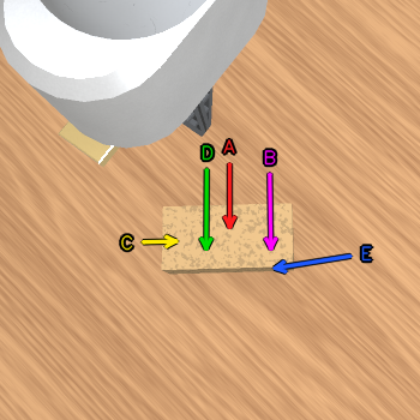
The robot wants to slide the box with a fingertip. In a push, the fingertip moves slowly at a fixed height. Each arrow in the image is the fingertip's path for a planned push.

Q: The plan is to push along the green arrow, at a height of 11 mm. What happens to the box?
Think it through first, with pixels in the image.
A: The push goes from (206, 169) to (206, 248).
In the image, it goes mostly down.
The center of mass is at (229, 239).
The push's line passes left of the center of mass.
Pushing down, left of the center of mass, turns it counterclockwise.
Answer: It slides, and turns counterclockwise by about 35° (seen from above).
